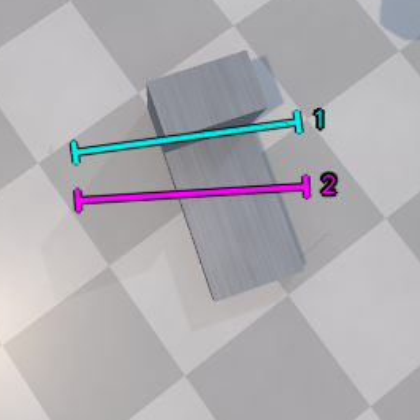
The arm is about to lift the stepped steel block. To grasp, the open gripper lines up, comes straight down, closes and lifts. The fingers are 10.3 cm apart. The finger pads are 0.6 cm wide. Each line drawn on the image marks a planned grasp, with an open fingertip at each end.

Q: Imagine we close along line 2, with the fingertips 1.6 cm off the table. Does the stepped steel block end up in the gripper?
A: No
